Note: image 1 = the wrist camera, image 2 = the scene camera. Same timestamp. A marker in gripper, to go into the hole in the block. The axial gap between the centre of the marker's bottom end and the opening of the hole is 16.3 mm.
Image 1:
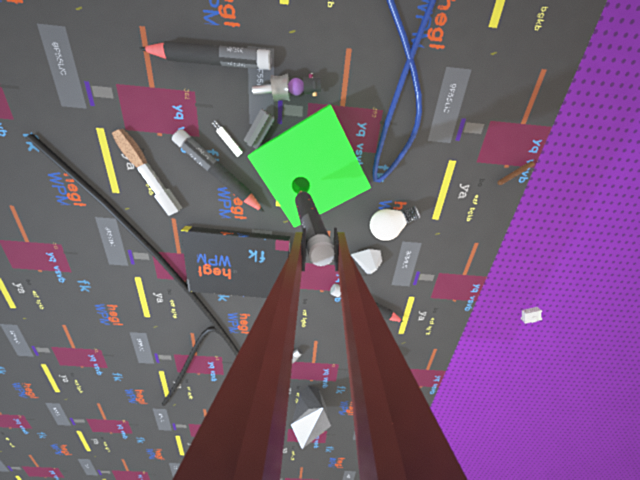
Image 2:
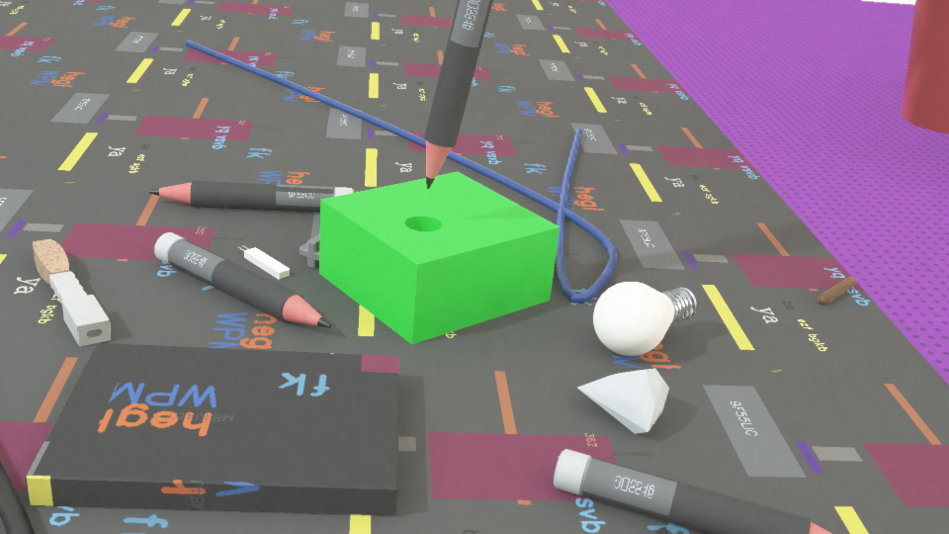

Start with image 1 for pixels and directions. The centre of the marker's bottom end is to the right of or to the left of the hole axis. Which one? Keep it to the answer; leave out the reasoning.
Right

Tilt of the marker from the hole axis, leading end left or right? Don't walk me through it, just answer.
Left

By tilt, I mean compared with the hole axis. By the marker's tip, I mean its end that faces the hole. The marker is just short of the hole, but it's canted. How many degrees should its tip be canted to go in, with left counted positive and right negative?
-9.3°
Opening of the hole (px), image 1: [300, 185]
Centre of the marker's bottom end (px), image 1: [300, 191]
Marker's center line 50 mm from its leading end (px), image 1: [308, 215]
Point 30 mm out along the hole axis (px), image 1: [298, 196]
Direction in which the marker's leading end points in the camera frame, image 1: [-0.17, -0.45, 0.88]
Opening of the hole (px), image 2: [423, 223]
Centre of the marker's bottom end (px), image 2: [427, 188]
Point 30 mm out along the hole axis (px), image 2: [428, 157]
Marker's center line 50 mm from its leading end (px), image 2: [456, 73]
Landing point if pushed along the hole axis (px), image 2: [425, 223]
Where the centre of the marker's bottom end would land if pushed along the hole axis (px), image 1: [301, 185]

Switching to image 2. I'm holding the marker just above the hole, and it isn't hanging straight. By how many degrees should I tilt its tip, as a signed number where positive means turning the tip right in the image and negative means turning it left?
9.4°

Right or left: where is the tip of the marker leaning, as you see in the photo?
left

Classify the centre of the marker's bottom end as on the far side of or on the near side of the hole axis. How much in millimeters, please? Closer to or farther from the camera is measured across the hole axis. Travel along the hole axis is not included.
Near side, 0.1 mm
